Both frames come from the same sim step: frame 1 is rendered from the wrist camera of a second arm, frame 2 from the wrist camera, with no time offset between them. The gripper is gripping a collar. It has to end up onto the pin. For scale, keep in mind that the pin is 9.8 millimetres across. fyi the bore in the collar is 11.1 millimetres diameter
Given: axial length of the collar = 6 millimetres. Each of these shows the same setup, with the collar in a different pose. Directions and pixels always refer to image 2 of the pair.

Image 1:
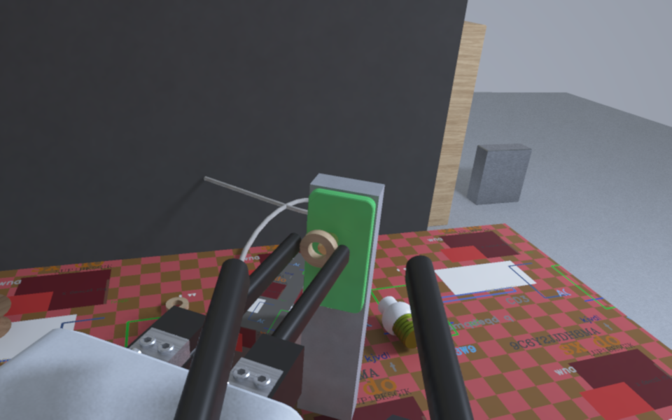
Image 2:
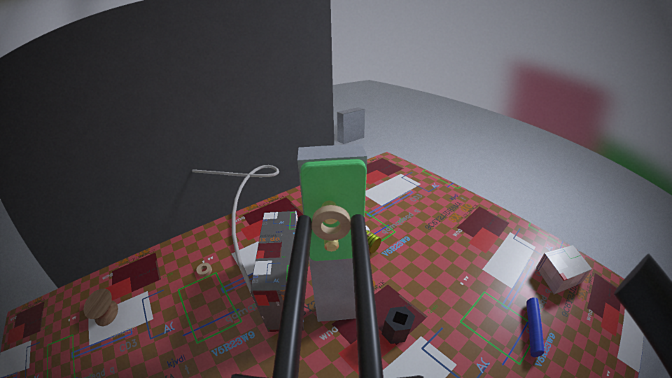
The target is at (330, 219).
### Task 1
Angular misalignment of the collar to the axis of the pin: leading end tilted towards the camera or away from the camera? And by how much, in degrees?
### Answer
0°
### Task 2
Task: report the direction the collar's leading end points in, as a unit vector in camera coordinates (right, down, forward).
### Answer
[0.00, -0.53, 0.85]
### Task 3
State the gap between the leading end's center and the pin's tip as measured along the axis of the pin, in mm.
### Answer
10 mm

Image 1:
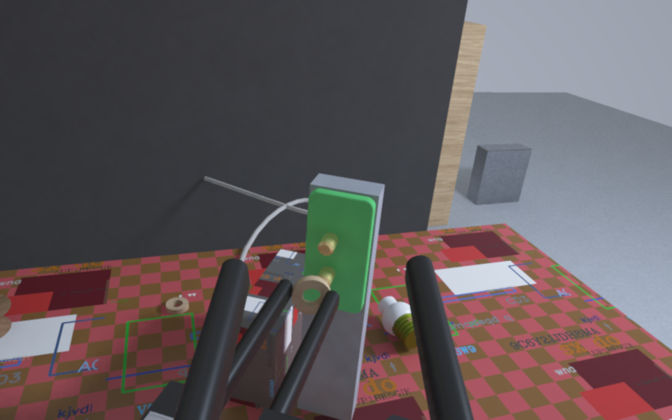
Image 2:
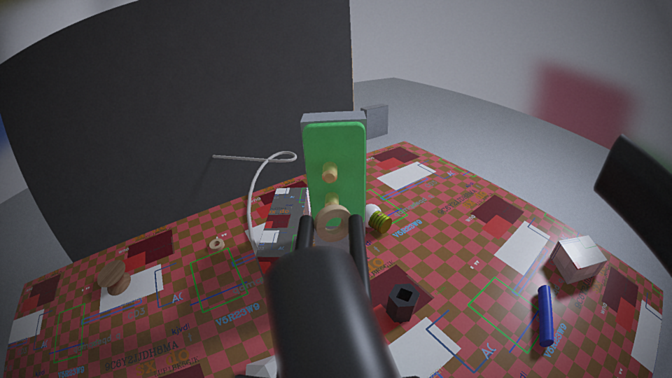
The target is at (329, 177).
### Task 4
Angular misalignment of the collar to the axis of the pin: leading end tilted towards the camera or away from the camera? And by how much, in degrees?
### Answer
Away, 8°
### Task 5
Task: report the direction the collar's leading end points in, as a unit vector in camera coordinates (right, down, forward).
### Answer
[-0.31, -0.41, 0.86]
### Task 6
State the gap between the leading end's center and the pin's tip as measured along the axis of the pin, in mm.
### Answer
30 mm

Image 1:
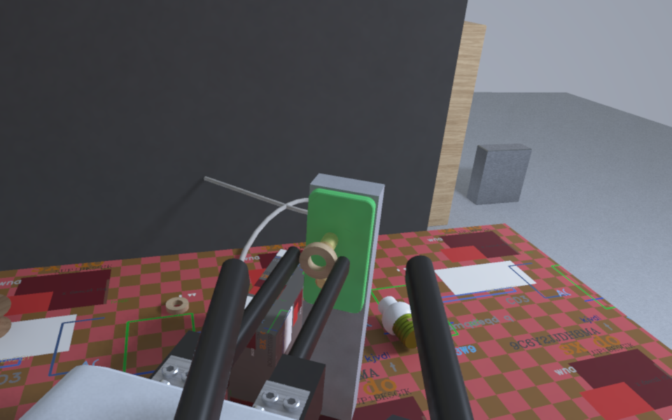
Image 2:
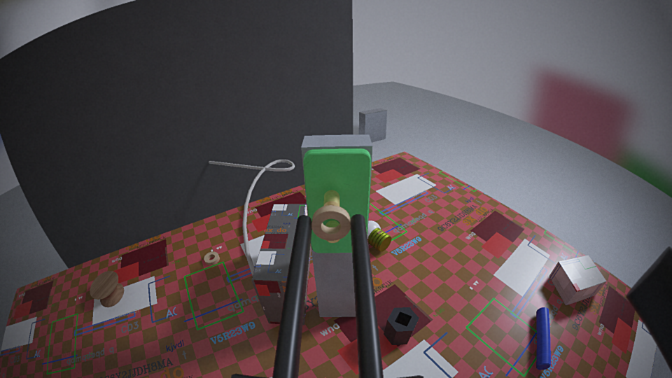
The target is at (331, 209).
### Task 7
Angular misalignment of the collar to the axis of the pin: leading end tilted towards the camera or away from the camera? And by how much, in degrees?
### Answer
0°
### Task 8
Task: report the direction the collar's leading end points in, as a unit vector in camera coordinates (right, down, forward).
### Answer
[0.00, -0.53, 0.85]
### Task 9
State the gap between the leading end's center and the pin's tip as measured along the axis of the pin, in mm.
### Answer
11 mm

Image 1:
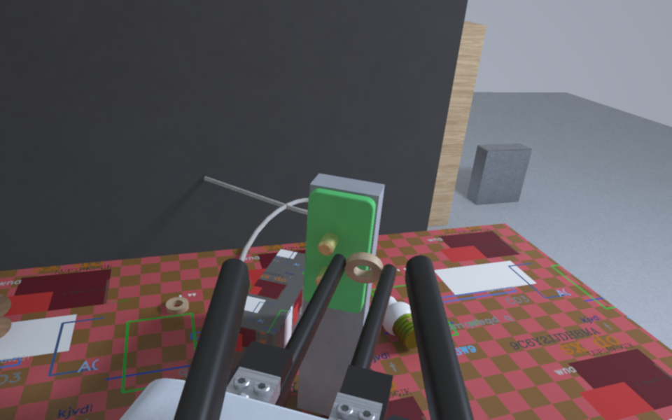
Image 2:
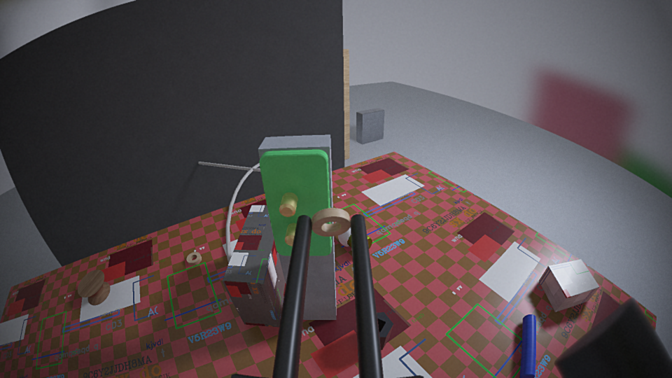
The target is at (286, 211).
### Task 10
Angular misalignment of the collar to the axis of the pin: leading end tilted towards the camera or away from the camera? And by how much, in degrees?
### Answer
Towards, 17°
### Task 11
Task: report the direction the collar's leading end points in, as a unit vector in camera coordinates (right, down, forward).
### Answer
[-0.10, -0.77, 0.63]
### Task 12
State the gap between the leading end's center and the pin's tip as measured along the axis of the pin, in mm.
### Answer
6 mm

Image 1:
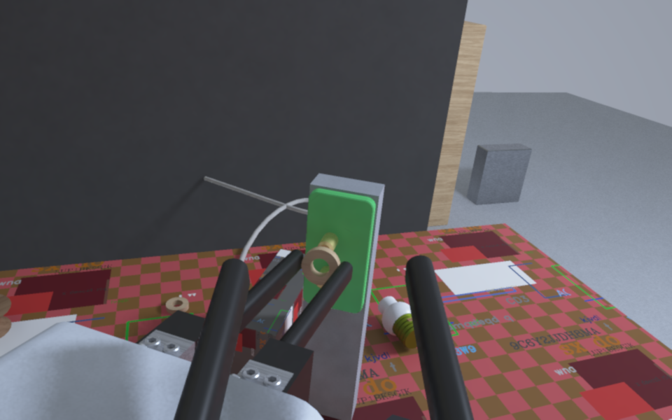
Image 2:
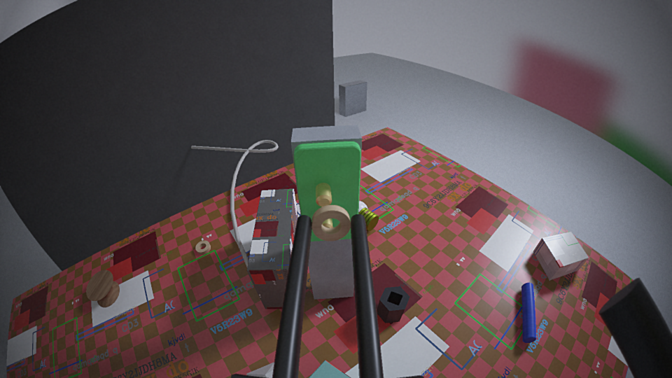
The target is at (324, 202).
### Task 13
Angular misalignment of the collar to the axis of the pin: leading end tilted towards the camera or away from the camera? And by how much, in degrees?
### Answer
Away, 8°
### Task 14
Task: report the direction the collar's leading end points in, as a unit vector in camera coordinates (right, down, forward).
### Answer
[-0.10, -0.49, 0.86]
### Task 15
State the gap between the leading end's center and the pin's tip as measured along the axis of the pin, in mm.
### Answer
16 mm

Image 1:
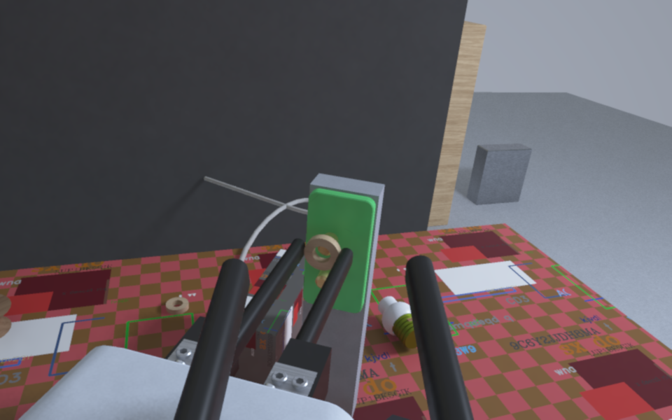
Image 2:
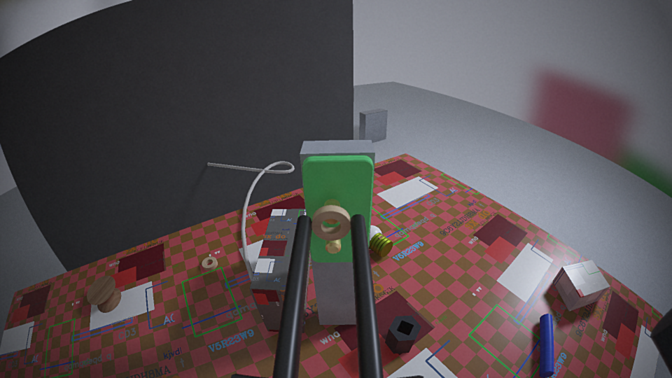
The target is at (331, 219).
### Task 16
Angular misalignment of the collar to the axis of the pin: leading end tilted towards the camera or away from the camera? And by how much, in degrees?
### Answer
0°
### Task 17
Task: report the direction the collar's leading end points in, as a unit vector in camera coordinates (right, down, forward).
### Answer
[0.00, -0.53, 0.85]
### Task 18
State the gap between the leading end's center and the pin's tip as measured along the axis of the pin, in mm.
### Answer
1 mm
